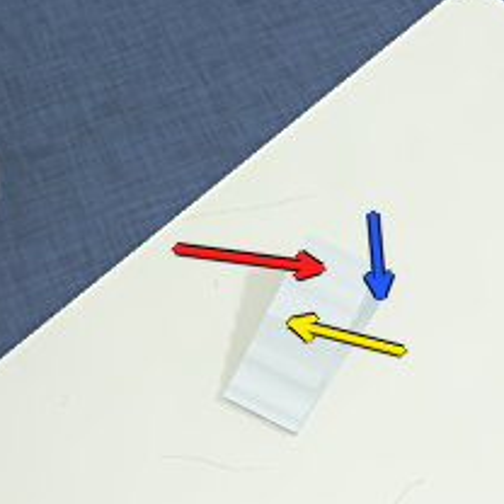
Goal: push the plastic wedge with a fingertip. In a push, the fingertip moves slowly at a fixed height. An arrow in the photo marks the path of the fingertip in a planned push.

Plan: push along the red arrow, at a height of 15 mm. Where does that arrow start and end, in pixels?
From (177, 249) to (319, 268)

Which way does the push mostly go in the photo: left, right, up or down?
right

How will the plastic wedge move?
It slides, and turns clockwise by about 35° (seen from above).
